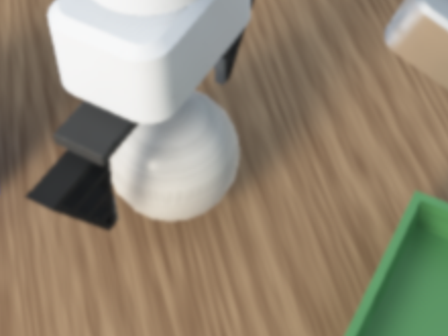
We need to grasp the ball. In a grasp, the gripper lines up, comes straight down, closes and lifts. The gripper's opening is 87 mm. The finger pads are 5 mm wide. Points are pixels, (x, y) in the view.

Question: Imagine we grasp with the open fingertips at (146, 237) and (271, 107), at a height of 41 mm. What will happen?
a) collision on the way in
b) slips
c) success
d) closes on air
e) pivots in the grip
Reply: b
